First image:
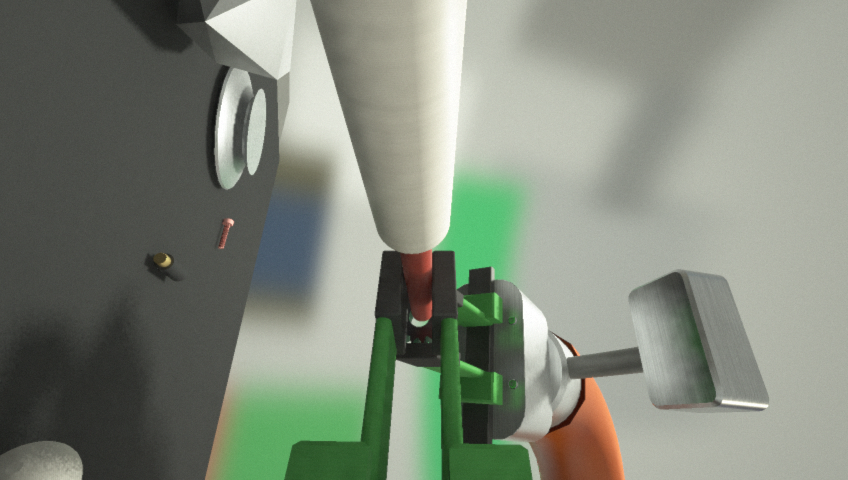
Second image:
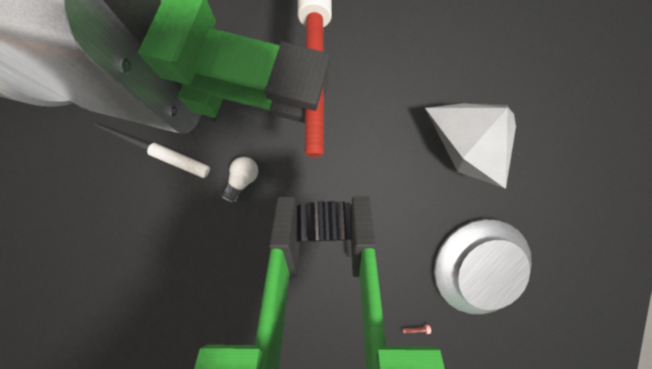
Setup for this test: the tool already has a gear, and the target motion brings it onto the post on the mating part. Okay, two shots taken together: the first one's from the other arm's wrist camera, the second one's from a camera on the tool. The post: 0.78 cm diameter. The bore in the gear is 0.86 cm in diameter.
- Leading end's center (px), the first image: [419, 316]
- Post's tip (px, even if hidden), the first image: [422, 312]
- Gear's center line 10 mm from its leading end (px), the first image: [420, 321]
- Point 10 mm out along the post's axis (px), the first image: [422, 319]
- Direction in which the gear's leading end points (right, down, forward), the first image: [-0.04, -0.44, -0.90]
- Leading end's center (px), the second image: [323, 205]
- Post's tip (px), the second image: [314, 155]
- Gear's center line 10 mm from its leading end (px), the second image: [325, 231]
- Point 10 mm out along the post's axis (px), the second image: [314, 179]
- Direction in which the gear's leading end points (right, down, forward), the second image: [-0.04, -0.97, 0.23]
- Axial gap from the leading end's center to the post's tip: 20.2 mm
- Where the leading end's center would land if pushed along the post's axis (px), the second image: [323, 156]
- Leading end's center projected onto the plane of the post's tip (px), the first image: [417, 301]
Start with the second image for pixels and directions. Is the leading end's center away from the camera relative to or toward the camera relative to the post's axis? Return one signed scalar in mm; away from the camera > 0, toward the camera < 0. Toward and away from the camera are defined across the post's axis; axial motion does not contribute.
2.1
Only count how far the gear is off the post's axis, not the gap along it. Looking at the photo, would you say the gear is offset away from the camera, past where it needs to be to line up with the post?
Yes
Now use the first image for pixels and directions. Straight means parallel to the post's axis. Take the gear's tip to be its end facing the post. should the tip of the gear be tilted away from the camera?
yes
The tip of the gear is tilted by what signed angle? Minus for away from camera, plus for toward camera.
+2°
